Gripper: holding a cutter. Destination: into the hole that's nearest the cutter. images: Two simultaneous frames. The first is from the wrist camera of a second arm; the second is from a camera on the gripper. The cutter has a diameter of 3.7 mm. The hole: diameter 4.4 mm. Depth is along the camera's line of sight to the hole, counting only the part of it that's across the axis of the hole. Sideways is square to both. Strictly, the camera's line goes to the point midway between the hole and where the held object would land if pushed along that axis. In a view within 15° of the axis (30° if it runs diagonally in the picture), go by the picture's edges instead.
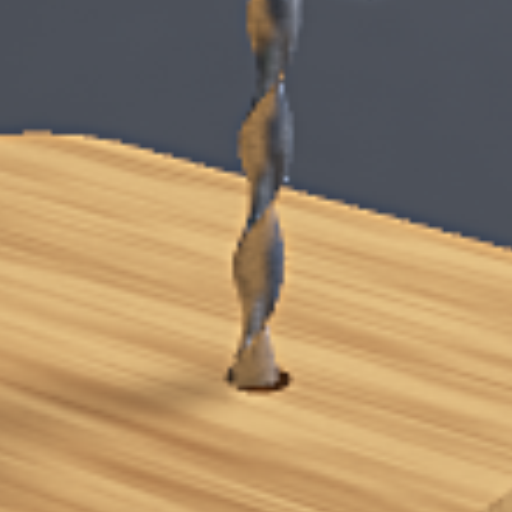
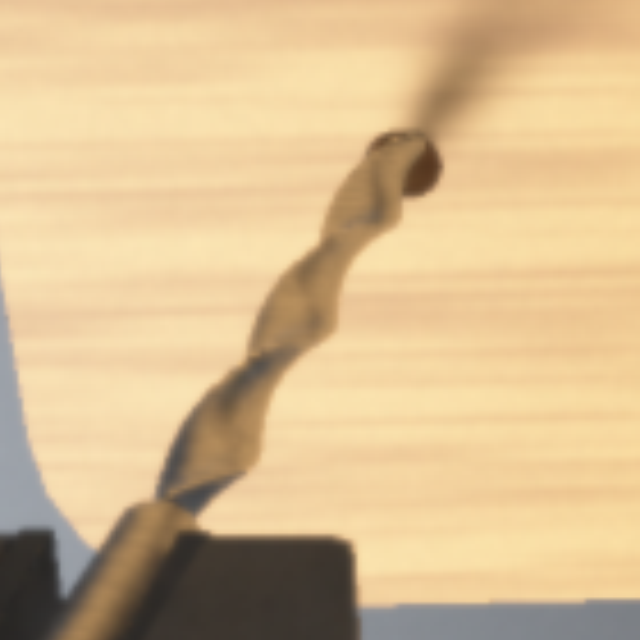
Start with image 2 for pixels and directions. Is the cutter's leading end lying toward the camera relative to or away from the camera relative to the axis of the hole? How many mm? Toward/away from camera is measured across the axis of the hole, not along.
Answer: toward, 0.8 mm
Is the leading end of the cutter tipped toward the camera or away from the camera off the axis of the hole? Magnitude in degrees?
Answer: toward, 2 degrees
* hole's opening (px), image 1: [260, 379]
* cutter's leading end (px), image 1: [251, 380]
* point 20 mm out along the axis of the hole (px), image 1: [257, 112]
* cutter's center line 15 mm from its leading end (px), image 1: [263, 184]
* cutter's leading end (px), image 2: [402, 153]
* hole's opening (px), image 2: [403, 164]
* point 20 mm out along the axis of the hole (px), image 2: [292, 397]
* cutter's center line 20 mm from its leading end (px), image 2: [257, 384]
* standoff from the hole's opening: 0.3 mm
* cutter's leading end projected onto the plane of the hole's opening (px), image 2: [403, 150]
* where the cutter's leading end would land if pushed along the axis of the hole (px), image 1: [251, 383]
